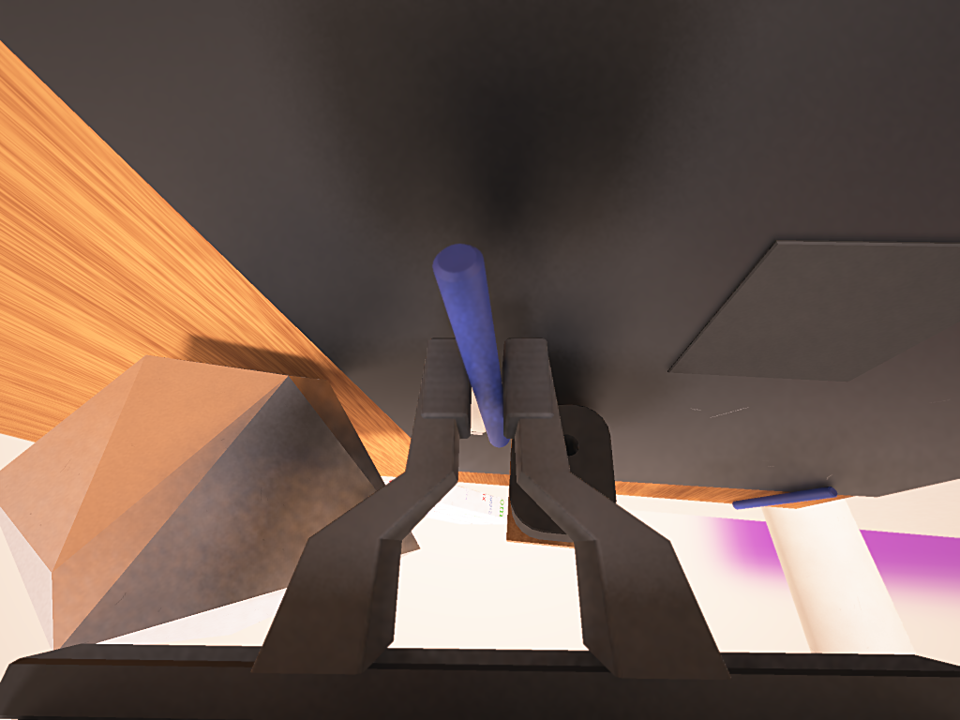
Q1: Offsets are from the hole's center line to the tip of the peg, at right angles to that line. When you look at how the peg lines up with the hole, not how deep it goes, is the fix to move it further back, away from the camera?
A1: Yes

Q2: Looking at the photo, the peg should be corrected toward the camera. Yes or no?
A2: No

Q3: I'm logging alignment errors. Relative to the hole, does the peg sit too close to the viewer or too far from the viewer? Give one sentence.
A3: It sits too close to the viewer.

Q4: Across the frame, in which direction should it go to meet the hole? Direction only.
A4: right
